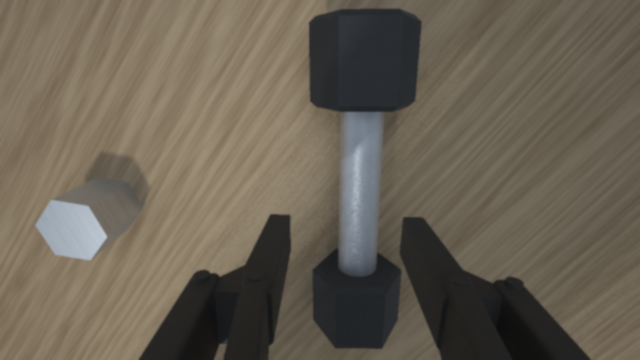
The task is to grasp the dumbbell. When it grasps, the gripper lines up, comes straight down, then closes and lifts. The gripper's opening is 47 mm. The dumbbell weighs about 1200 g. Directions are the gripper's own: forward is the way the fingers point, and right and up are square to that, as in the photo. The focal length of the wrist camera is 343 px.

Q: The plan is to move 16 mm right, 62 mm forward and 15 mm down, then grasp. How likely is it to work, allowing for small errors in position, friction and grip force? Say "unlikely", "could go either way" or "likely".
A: could go either way

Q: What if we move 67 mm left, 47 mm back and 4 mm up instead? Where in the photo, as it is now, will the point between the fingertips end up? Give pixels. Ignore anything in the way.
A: [126, 292]
